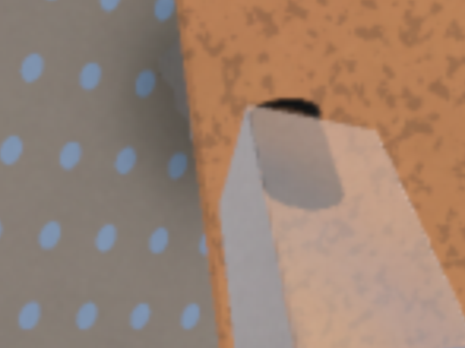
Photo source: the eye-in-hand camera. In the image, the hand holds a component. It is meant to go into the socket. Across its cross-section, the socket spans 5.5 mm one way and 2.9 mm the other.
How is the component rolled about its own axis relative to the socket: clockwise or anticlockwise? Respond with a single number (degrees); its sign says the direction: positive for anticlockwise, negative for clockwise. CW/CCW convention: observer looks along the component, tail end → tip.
-21
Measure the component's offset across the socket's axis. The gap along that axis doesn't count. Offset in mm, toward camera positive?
1.9 mm
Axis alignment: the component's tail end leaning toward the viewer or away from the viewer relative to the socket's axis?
away
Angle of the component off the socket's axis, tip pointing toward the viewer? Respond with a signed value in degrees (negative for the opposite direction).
+6
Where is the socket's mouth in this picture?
(282,118)
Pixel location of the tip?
(286,126)
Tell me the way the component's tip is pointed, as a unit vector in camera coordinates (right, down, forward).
[-0.18, -0.25, 0.95]
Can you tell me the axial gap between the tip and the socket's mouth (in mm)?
8.1
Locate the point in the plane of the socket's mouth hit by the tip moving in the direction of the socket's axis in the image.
(280,91)
